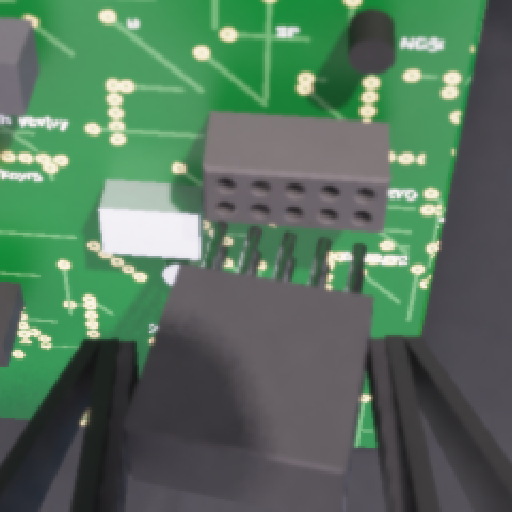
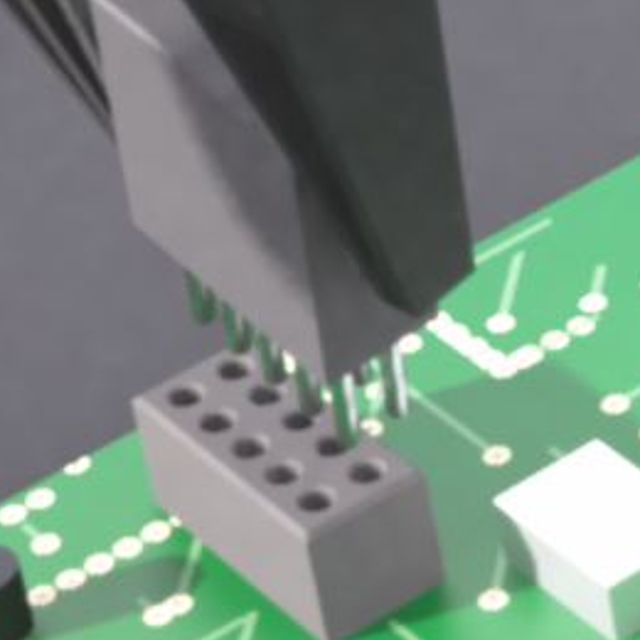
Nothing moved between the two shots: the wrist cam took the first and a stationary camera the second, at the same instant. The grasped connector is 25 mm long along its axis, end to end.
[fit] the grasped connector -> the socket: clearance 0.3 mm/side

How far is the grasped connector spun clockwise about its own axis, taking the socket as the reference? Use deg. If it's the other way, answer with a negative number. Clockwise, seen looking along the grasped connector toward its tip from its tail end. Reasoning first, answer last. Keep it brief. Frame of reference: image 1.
Across its tip, its midline runs from [216, 236] to [365, 260]
Matched to the socket, that would run from [216, 234] to [365, 262]
So it's rolled about 2° anticlockwise
Answer: -2
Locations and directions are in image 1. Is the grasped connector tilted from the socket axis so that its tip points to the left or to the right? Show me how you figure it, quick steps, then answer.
Tip at [290, 248]
20 mm back along its center line: [246, 422]
If it were straight, that would be at [279, 432]
The difference has a component of 33.9 px to the left
At about 11.57 px/mm, that's 33.9 / 11.57 = 2.9 mm
Its tail end leans asin(2.9 / 20) = 8° that way, so its tip points to the right
Answer: Right
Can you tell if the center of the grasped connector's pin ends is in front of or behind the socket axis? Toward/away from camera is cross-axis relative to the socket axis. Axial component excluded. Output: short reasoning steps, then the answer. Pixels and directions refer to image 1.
Image 1: tip at [290, 248], socket at [294, 202]
Image 2: tip at [300, 362], socket at [274, 432]
Let g be the gap along the axis, d the offset away from image 1's camera, and s the offset to the right in image 1
s ≈ -0.2 mm
In image 1 it looks 4.5 mm out along the axis: 0.75 g + 0.66 d = 4.5
In image 2 it looks 2.3 mm across the axis (right is positive): 0.9 d - 0.44 s = 2.3
Solving: g = 3.8 mm, d = 2.5 mm
Answer: Behind
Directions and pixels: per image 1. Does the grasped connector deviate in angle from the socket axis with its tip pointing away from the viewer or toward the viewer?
Away
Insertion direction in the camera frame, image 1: [0.08, -0.63, 0.78]
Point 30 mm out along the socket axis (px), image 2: [180, 2]
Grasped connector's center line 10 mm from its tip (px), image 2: [279, 237]
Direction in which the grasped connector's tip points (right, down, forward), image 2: [0.04, 0.76, 0.65]
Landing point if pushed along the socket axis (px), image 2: [311, 414]
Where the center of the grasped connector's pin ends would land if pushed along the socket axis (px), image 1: [291, 218]
